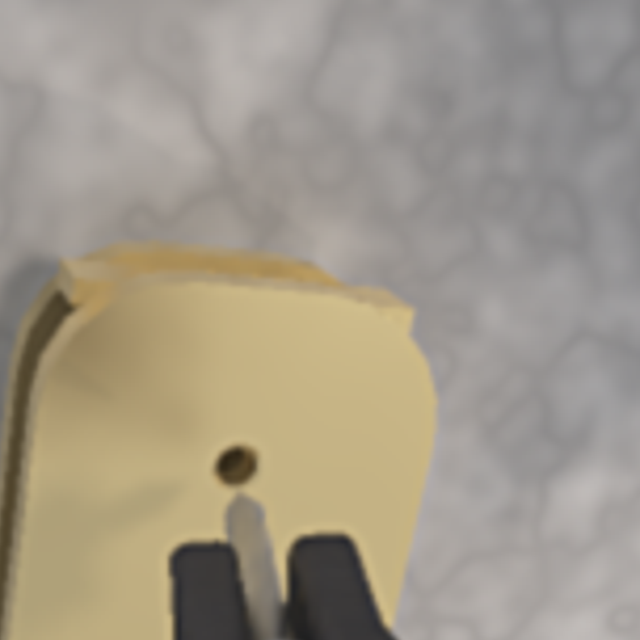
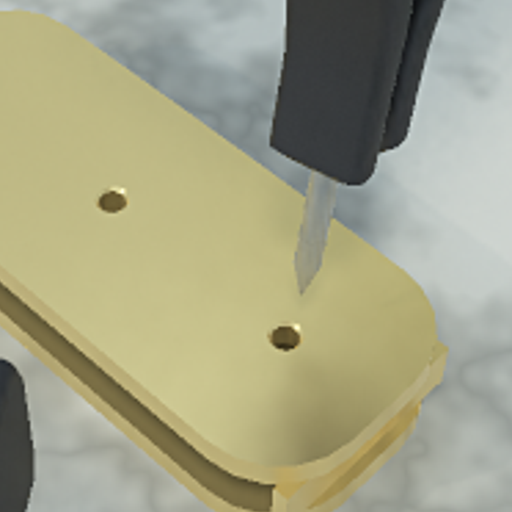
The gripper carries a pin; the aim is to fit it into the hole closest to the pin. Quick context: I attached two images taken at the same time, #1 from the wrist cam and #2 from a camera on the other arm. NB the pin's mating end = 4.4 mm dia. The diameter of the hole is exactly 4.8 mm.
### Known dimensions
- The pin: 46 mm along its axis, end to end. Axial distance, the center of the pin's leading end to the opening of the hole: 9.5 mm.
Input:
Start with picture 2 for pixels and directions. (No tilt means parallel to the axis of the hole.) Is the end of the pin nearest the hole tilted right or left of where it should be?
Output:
left

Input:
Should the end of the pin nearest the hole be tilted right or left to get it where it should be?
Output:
right

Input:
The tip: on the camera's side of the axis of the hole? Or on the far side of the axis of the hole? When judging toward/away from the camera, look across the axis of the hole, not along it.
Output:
Far side

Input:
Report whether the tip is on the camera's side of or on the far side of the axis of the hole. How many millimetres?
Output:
Far side, 2 mm

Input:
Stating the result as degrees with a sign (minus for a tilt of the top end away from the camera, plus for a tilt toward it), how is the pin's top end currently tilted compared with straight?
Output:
-10.0°

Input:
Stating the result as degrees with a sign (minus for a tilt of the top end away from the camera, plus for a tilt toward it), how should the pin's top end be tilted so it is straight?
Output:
+10.0°

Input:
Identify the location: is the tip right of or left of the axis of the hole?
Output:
Right

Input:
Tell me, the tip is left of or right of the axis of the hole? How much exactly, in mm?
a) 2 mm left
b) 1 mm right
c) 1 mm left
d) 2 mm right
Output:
d
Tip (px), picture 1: (239, 493)
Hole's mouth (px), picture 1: (238, 468)
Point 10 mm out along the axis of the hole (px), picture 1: (262, 499)
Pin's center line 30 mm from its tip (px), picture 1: (263, 614)
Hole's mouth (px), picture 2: (285, 335)
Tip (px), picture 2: (301, 293)
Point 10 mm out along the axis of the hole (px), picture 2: (288, 299)
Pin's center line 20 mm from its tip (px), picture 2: (320, 197)
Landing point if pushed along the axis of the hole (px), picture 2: (297, 328)
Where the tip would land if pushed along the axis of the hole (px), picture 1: (217, 464)

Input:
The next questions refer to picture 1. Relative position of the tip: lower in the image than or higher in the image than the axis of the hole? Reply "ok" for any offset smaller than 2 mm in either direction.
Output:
ok

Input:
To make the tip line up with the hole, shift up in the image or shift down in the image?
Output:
Down
